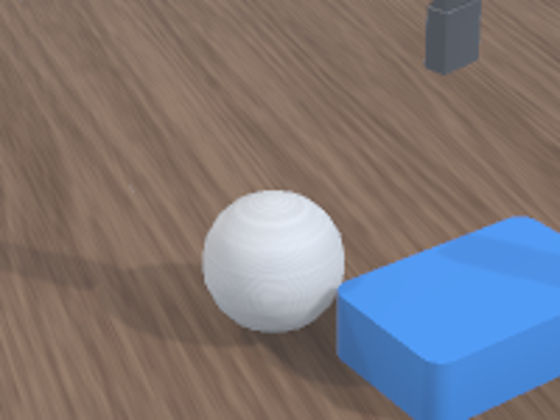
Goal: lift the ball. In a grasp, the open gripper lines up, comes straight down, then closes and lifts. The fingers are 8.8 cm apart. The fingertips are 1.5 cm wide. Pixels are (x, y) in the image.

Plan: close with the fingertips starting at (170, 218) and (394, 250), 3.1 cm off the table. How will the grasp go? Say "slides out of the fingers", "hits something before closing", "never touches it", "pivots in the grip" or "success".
success
